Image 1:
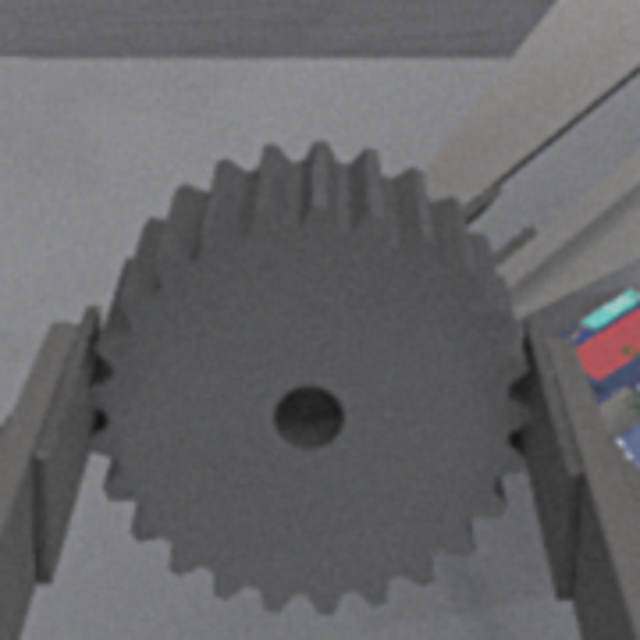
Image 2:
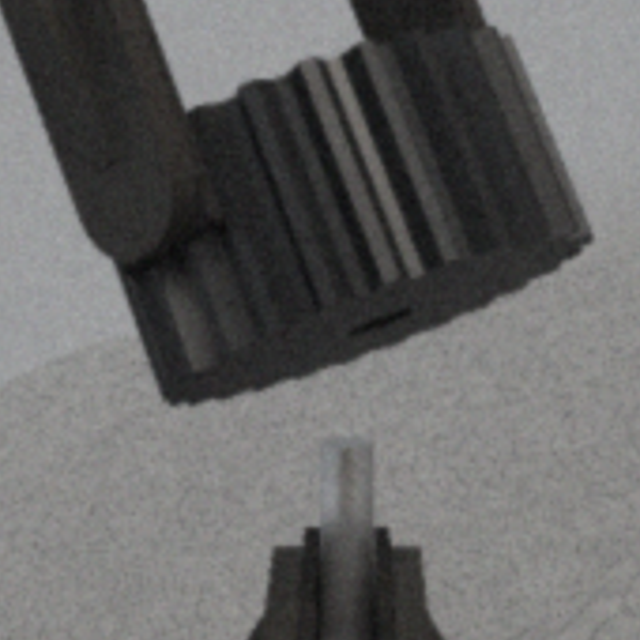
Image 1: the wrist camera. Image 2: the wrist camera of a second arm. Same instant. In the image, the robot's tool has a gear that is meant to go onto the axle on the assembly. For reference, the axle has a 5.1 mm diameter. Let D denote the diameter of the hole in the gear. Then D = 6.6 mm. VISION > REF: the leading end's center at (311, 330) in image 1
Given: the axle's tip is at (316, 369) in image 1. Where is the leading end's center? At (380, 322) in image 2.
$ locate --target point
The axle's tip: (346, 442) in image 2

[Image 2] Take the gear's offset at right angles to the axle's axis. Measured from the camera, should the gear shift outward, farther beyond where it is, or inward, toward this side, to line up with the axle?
Outward

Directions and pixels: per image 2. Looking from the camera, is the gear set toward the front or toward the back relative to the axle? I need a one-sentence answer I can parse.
It is set toward the front.
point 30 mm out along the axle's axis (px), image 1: (304, 367)
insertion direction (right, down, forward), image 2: [0.00, 1.00, 0.07]
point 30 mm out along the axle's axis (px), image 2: (346, 117)

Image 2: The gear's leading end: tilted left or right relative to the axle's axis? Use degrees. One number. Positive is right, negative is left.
21

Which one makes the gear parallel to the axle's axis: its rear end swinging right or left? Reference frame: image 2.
right
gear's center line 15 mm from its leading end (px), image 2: (322, 172)

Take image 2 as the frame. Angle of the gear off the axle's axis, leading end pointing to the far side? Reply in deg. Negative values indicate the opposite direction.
-16

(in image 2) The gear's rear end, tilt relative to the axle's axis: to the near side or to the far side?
far side
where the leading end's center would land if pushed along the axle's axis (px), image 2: (380, 447)
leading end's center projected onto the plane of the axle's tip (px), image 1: (315, 332)
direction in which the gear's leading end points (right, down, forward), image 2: [0.36, 0.92, -0.18]
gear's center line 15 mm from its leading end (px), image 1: (309, 395)

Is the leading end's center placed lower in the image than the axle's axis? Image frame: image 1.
no

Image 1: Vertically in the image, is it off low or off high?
High

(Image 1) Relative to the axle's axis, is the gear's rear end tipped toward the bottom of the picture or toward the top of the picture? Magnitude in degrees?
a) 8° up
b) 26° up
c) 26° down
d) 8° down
c

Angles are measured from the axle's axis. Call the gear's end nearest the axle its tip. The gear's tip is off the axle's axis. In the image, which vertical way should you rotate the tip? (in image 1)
Down
